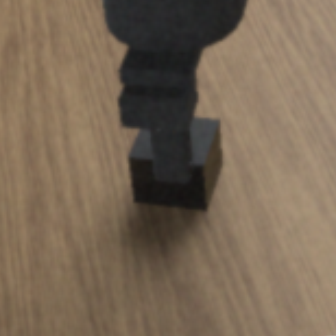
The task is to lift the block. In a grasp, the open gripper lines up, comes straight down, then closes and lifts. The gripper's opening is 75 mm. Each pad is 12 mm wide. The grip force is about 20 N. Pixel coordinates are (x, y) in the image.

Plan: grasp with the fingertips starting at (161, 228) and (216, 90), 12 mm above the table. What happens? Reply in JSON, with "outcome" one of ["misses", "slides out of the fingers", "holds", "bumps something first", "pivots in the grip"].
{"outcome": "holds"}
